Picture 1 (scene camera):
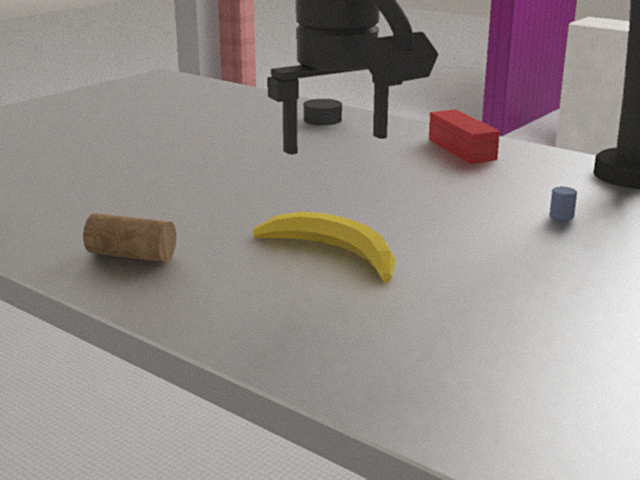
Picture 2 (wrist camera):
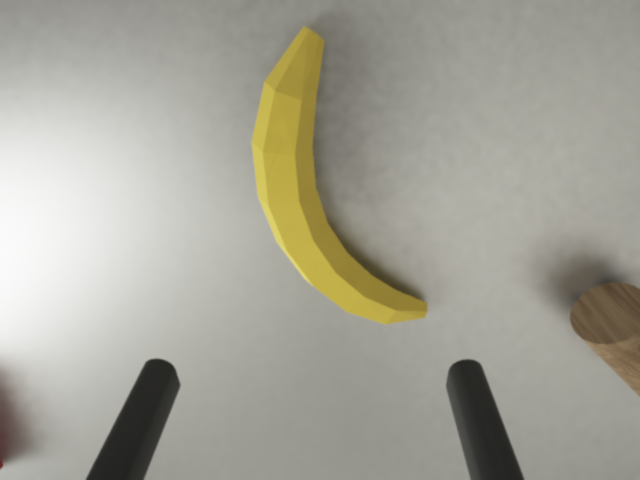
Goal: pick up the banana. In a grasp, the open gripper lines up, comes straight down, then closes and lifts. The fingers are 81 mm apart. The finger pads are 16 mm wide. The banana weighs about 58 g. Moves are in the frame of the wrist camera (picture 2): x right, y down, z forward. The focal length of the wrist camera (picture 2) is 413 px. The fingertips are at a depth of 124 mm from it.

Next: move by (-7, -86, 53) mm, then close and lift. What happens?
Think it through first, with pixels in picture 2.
Open fingertips: (204, 137) and (391, 132)
Their height above the table: 7 mm
Way in: clear.
The fingers overlap it by 16 mm from their tips.
Width at the pads: 26 mm
Once gripped, the pads press on it about 5° from head-on.
Weight: about 58 g
Center of mass: (320, 225), 44 mm horizontally from the middle of where it's gripped
The pads can hold that.
Answer: It's held firmly, and lifts cleanly.

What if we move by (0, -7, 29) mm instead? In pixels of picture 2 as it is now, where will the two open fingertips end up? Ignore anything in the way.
(205, 331) and (422, 330)

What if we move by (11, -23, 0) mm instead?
(215, 301) and (485, 300)

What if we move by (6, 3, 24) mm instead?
(216, 361) and (441, 362)

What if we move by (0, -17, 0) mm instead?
(178, 319) and (447, 318)

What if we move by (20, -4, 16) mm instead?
(252, 347) and (493, 348)

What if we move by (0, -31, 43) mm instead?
(213, 265) and (413, 263)

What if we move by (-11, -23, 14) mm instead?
(160, 296) and (401, 294)

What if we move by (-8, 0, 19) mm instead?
(175, 357) and (407, 358)
